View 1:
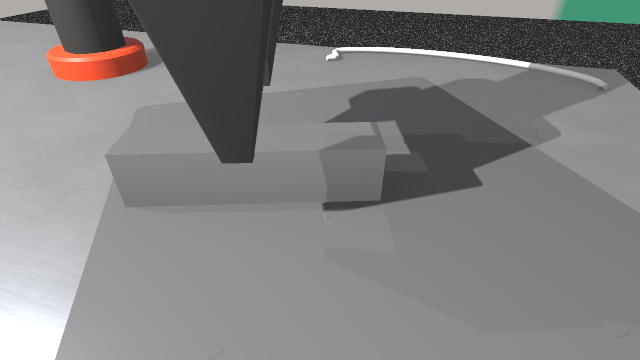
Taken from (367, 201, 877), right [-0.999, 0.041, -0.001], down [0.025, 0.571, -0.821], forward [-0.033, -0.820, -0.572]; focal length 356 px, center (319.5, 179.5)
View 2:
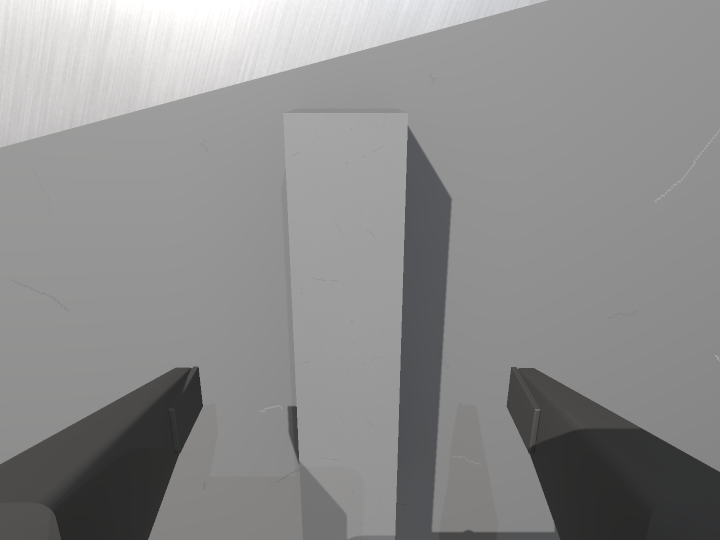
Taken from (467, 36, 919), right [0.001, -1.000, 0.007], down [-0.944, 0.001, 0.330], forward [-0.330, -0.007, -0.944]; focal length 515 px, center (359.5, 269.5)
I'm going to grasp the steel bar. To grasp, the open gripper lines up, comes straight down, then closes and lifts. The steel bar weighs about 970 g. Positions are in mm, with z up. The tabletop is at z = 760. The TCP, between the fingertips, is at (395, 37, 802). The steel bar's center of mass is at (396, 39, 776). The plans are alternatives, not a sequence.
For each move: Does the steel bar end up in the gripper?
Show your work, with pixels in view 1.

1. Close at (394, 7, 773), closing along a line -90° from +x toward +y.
Open fingertips: (268, 112) and (256, 176)
Their height above the table: 13 mm
Way in: a finger hits the steel bar at (263, 145).
Answer: No

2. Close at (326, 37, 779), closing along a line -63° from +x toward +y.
Open fingertips: (345, 124) and (438, 192)
Their height above the table: 19 mm
Way in: clear.
The fingers overlap it by 13 mm from their tips.
They meet a corner or a slope.
That's too steep for friction to hold.
Answer: No

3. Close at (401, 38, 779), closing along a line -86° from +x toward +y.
Open fingertips: (247, 124) and (238, 204)
Their height above the table: 19 mm
Way in: clear.
The fingers overlap it by 12 mm from their tips.
Width at the pads: 30 mm
Once gripped, the pads press on it about 5° from head-on.
Weight: about 970 g
Center of mass: (254, 163), 5 mm horizontally from the middle of where it's gripped
The pads can hold that.
Answer: Yes
